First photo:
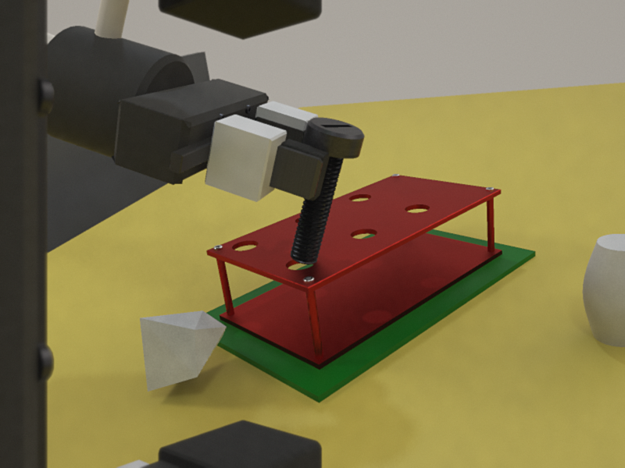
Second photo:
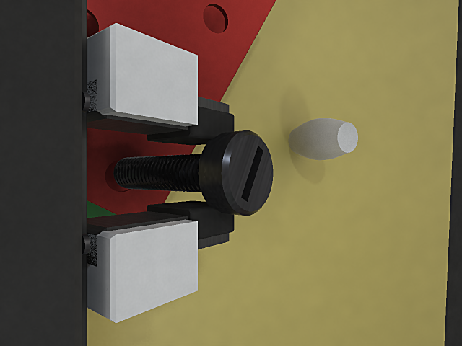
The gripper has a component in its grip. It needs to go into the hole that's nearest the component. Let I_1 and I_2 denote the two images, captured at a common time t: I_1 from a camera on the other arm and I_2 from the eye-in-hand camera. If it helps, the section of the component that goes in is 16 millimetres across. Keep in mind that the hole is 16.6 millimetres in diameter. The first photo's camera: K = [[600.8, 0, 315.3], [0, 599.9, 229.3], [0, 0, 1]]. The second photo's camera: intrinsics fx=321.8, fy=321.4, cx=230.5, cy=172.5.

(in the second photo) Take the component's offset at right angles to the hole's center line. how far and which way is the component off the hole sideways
1.8 mm right

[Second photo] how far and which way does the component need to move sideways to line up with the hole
1.8 mm left

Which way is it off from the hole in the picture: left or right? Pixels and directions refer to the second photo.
Right

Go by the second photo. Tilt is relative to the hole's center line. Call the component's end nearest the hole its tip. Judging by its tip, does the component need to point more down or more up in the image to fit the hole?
up

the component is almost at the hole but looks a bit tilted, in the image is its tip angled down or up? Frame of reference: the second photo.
its tip is angled down.

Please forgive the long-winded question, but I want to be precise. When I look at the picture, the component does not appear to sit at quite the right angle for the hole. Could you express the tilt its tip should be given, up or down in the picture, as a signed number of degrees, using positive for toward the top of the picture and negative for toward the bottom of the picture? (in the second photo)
+2°

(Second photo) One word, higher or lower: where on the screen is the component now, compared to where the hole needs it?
higher

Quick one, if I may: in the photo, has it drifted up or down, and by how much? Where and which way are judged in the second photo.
Up, 1.5 mm

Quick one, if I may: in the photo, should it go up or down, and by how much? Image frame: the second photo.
Down, 1.5 mm

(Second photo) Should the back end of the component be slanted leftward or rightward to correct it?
It should be slanted leftward.
